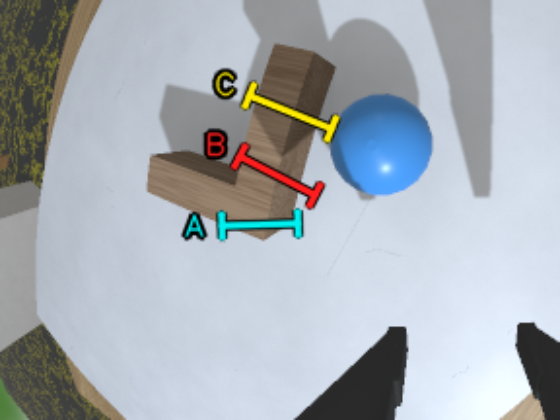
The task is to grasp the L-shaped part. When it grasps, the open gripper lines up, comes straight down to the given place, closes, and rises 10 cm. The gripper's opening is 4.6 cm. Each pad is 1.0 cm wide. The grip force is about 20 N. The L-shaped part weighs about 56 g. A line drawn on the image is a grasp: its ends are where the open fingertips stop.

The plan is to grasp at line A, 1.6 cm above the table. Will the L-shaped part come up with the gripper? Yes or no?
No
